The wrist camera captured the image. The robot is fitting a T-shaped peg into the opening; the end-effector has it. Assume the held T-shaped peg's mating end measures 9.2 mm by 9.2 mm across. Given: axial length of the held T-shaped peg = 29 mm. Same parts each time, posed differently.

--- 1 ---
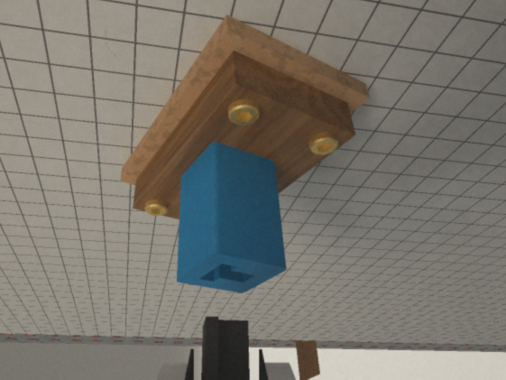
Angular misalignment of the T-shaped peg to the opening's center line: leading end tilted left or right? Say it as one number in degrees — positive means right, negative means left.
+1
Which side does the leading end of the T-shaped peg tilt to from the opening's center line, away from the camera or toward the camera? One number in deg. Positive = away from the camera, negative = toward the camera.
-2
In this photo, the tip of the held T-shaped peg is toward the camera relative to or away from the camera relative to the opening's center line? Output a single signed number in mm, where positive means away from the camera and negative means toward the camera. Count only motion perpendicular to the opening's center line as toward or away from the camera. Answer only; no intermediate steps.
+0.5

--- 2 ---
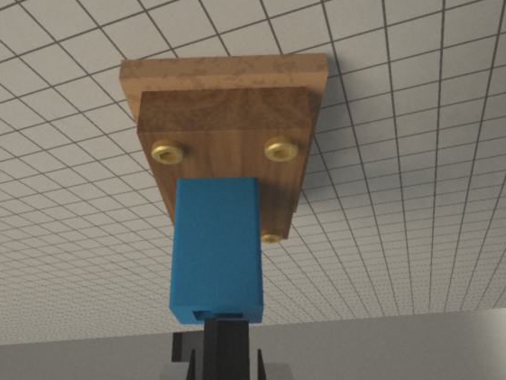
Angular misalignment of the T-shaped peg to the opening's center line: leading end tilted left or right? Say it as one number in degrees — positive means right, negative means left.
0
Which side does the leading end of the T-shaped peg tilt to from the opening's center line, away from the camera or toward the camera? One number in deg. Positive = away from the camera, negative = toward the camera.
0
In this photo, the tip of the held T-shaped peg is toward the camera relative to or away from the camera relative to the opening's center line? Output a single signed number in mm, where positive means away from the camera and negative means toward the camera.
-0.1

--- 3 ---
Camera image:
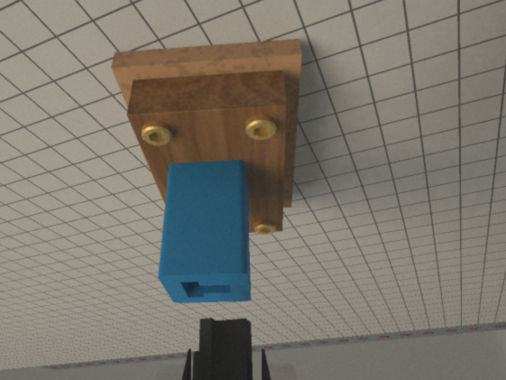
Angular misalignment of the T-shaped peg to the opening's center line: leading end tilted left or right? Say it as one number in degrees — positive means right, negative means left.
0
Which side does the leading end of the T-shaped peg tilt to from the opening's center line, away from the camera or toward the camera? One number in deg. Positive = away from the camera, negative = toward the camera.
-2
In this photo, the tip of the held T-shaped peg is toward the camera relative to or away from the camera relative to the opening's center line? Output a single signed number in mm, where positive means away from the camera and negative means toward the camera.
-0.7

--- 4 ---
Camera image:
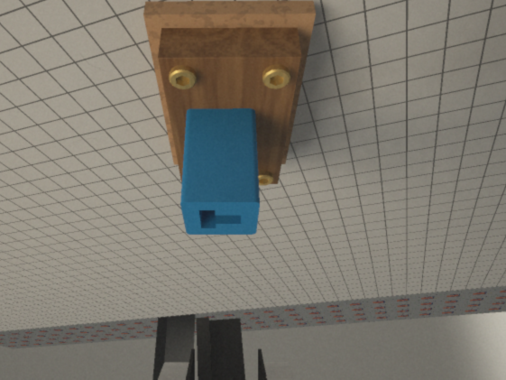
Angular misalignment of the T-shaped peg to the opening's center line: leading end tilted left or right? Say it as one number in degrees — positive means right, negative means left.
-4
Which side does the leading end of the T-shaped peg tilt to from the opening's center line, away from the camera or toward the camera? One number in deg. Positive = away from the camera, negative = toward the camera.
+2
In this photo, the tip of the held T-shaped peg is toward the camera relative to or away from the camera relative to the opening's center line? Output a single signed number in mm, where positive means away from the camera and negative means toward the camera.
-3.1

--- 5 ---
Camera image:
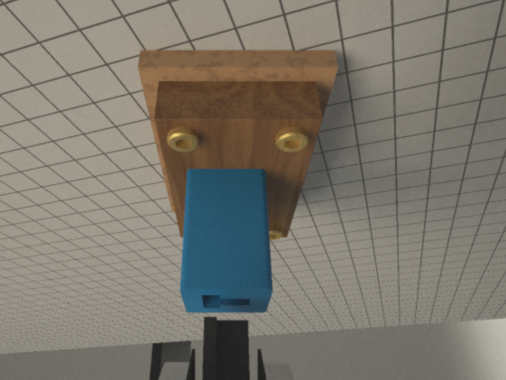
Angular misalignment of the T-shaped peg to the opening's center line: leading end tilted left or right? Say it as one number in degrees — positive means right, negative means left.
0
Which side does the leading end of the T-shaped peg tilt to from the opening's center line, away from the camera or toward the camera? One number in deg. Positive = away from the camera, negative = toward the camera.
0
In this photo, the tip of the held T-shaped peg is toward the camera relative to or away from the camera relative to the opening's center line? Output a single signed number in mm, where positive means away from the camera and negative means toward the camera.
0.0

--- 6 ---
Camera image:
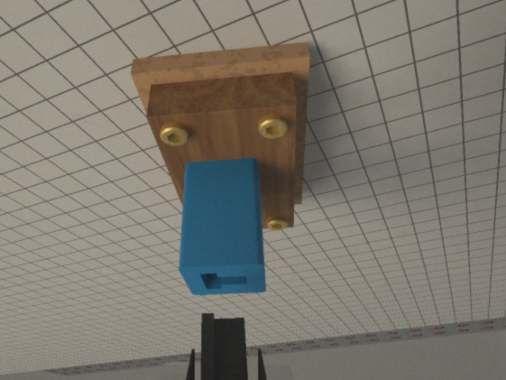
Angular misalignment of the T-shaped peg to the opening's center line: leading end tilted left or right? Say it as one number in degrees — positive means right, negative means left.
-1
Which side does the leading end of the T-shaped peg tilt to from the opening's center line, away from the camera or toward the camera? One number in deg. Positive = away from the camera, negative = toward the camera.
+9
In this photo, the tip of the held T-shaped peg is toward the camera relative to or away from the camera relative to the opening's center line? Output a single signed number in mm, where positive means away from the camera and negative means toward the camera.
-2.1

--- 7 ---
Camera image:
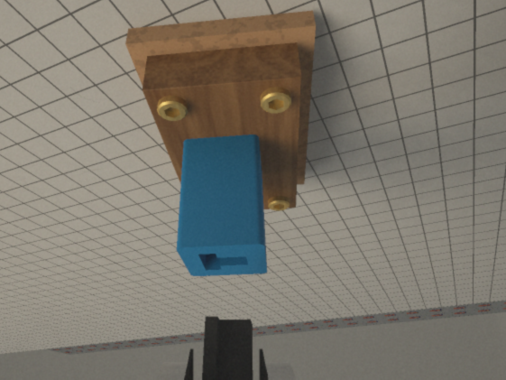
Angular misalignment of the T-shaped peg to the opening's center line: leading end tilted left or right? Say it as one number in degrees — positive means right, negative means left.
+1
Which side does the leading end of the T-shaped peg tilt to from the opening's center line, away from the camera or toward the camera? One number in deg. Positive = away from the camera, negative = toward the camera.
+1
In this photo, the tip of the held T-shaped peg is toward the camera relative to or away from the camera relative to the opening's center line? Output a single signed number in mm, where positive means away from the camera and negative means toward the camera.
+1.2
